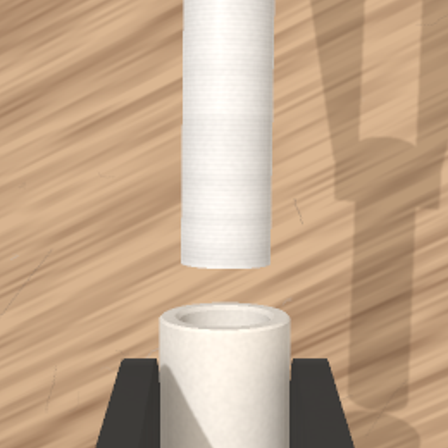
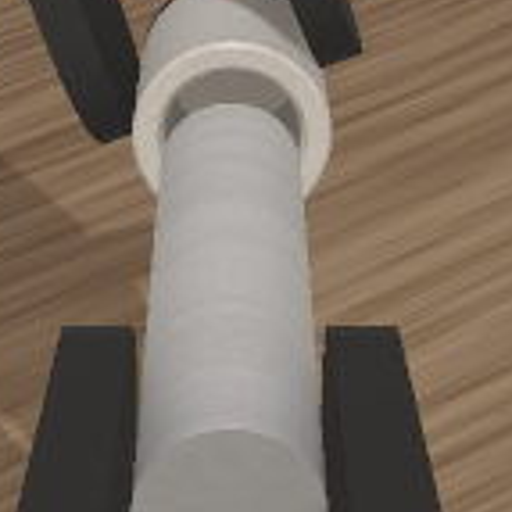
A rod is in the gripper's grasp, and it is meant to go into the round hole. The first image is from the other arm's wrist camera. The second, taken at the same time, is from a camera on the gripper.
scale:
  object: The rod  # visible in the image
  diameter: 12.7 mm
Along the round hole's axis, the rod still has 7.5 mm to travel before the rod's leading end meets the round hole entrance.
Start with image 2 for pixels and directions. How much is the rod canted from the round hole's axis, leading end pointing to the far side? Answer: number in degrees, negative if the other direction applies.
-2
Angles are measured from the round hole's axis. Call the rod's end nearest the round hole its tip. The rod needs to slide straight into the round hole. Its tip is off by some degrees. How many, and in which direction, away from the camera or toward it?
2 degrees, toward the camera.
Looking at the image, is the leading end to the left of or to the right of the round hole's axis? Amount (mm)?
Left, 0.1 mm
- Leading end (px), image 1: [225, 263]
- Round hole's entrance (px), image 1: [224, 315]
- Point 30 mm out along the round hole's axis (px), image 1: [224, 103]
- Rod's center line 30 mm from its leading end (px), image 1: [228, 49]
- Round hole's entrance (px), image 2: [232, 138]
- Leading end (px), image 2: [230, 168]
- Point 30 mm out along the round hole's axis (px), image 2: [231, 270]
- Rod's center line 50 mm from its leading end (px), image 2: [229, 471]
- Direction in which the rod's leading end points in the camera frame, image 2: [-0.02, -0.31, 0.95]
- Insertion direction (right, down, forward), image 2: [-0.02, -0.27, 0.96]
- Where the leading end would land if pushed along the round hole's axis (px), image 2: [230, 139]
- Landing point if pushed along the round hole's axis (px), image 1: [225, 315]
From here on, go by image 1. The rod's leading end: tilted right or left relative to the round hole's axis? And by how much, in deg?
Left, 1 deg
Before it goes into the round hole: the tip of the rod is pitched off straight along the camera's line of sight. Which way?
Toward the lens
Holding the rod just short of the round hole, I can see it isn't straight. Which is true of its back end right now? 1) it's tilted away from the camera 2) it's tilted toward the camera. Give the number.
1
